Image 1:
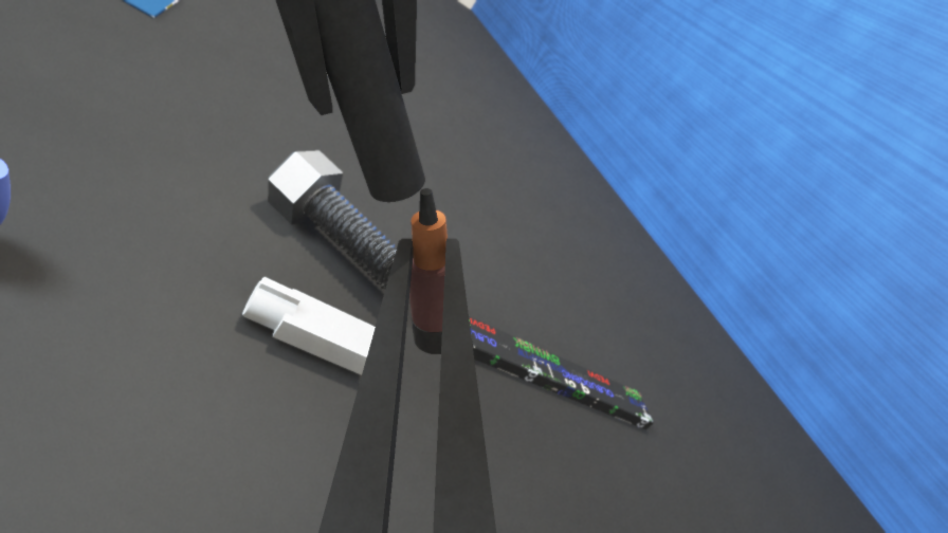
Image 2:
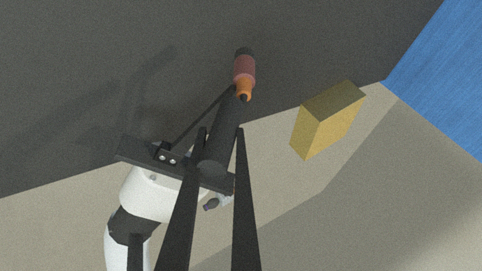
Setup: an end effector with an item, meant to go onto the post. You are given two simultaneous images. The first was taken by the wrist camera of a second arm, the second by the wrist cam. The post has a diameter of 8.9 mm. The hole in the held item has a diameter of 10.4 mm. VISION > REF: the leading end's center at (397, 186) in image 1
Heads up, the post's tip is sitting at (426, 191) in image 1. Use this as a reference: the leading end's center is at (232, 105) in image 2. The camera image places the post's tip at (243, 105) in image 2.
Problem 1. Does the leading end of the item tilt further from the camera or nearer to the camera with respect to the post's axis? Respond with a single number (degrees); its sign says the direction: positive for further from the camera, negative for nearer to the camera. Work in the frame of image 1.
-2
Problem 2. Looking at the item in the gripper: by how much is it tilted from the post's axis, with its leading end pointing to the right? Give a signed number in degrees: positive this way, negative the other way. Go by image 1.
10
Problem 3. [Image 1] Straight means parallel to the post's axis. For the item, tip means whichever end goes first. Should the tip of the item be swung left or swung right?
It should be swung left.
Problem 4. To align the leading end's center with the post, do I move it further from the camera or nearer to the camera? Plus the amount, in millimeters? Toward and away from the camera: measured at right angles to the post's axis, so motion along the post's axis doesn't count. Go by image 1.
0.4 mm further
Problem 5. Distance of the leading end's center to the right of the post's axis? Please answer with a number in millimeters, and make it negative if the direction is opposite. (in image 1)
-6.0
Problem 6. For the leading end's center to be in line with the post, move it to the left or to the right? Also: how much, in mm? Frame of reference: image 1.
6.0 mm right
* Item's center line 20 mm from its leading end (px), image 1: (371, 102)
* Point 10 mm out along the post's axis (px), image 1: (423, 152)
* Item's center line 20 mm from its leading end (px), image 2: (224, 130)
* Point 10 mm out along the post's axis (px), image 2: (243, 118)
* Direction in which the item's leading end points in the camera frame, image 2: [0.16, -0.64, 0.75]
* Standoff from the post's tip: 2.4 mm
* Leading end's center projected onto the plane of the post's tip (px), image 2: (232, 102)
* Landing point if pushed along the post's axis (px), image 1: (399, 195)
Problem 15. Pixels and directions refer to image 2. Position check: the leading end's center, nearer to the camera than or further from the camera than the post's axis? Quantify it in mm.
1.8 mm nearer
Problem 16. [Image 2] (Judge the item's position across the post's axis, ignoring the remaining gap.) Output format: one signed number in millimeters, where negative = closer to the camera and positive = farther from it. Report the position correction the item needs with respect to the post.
1.8
